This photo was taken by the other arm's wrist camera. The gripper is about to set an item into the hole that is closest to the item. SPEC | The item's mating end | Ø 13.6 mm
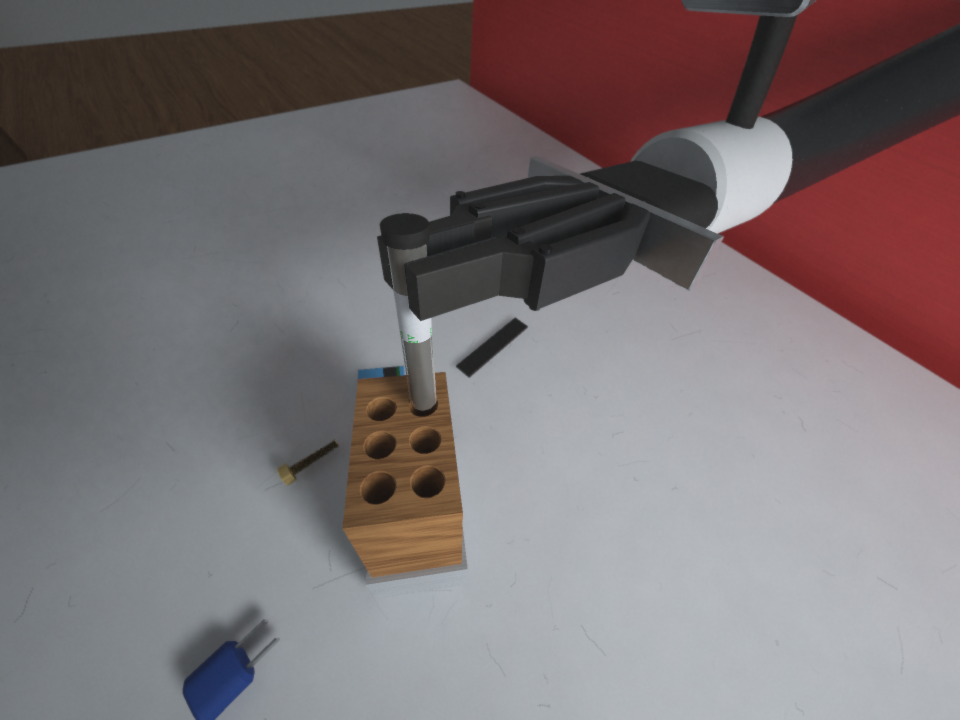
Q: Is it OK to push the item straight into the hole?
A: Yes. It's lined up and straight, so slide it straight in.
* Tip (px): [423, 400]
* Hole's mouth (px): [423, 404]
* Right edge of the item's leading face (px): [435, 399]
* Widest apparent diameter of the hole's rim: 28 px
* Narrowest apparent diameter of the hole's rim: 22 px
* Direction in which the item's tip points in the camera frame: [-0.03, 0.70, 0.71]
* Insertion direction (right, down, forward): [-0.03, 0.70, 0.71]
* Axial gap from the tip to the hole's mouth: 2.9 mm
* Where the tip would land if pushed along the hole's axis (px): [423, 404]
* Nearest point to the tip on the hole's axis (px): [422, 401]
